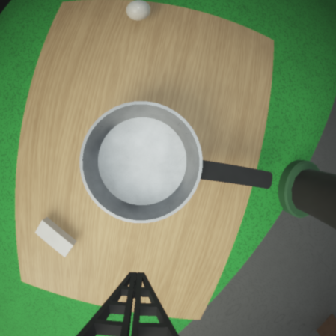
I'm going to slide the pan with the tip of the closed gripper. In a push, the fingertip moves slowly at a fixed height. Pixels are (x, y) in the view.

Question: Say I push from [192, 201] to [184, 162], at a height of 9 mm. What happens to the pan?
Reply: It slides, and turns counterclockwise by about 25° (seen from above).
